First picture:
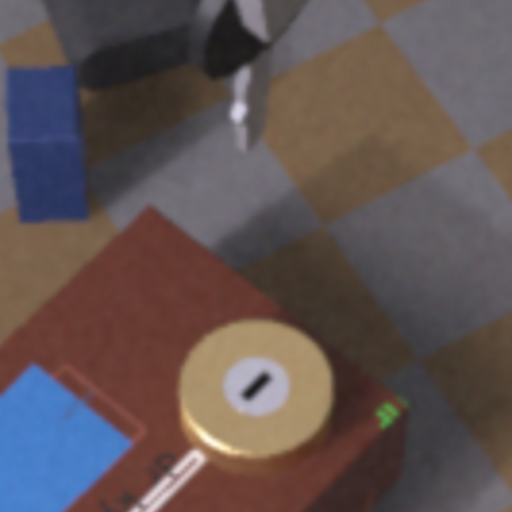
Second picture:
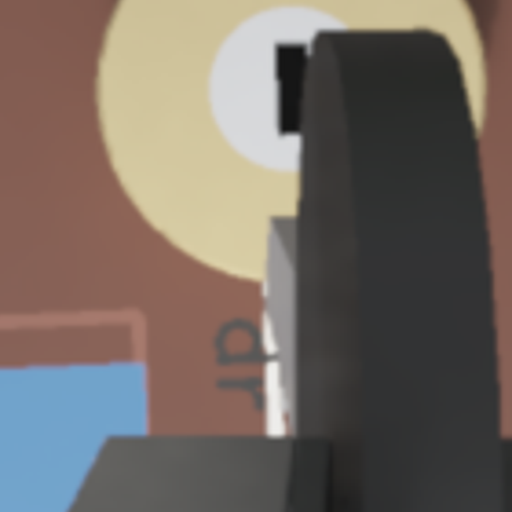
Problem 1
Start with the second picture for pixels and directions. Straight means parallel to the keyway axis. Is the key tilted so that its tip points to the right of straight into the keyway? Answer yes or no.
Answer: no
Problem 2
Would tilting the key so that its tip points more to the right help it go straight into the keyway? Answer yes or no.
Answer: yes
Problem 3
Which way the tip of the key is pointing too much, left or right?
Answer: It points too much to the left.
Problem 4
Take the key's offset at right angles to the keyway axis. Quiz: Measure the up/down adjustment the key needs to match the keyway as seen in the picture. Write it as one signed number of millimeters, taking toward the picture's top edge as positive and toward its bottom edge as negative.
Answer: +2.4 mm
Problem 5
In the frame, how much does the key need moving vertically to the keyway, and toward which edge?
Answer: 2.4 mm, toward the top edge
